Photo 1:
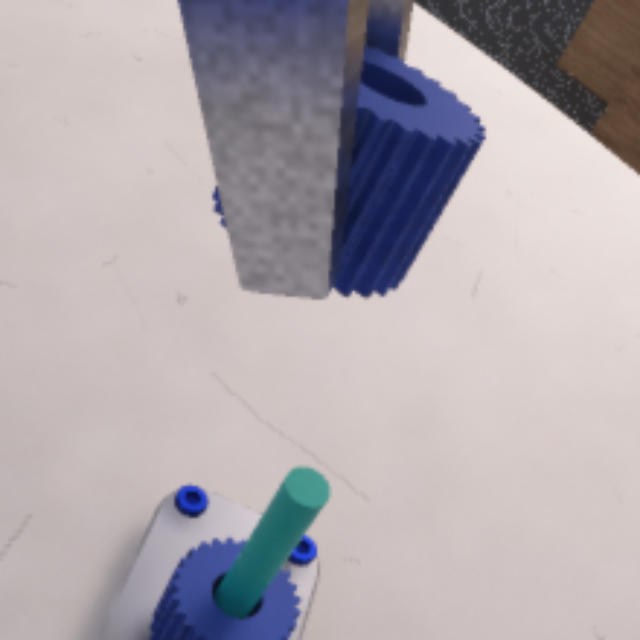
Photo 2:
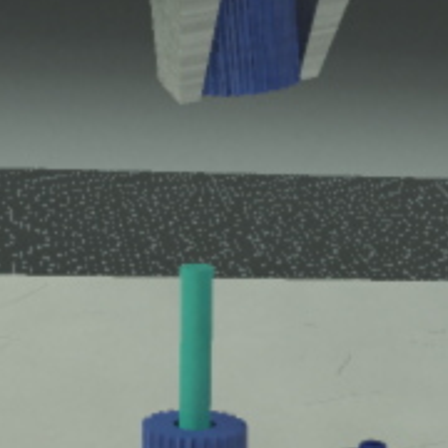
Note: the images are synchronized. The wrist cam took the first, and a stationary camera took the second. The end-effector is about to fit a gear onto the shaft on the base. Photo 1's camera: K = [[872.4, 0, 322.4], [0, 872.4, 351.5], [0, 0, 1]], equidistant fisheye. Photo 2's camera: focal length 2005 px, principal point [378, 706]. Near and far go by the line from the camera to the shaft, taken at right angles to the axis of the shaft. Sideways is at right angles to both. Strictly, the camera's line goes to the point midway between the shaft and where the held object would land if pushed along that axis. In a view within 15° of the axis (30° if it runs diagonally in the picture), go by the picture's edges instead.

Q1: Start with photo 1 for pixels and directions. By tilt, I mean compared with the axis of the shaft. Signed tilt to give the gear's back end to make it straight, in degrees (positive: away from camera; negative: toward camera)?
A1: -7.7°

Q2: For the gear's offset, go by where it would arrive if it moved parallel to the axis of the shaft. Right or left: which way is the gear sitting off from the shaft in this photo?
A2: left

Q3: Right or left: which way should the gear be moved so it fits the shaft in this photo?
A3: right
